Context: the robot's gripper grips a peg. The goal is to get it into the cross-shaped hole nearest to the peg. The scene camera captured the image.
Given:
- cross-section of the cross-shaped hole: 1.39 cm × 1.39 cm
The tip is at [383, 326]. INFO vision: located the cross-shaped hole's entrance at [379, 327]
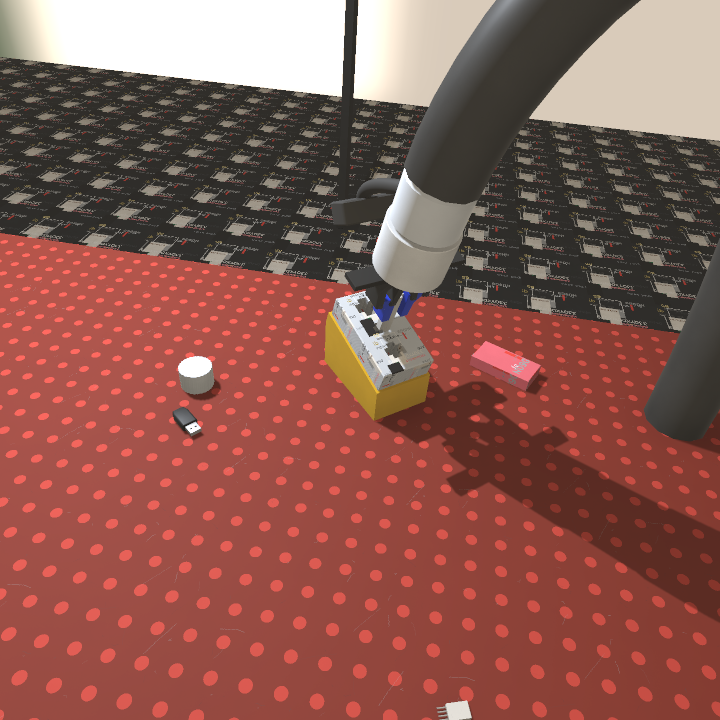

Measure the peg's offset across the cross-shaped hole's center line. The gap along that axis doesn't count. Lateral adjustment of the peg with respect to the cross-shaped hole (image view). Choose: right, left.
Left
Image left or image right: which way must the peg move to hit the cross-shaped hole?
Image left
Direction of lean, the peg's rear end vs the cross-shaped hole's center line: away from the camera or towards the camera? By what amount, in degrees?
Can't tell exactly from this view: somewhere between 18° towards and 11° away. A closer look or another angle would help.
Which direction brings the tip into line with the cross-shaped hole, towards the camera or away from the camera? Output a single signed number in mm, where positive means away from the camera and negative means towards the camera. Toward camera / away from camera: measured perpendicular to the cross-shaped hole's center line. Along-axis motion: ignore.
2.6
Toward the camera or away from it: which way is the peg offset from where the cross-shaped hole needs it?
Toward
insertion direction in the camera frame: [-0.21, 0.56, 0.80]
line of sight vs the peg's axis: 43°
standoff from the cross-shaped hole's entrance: 7.0 mm
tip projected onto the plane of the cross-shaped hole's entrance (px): [381, 330]
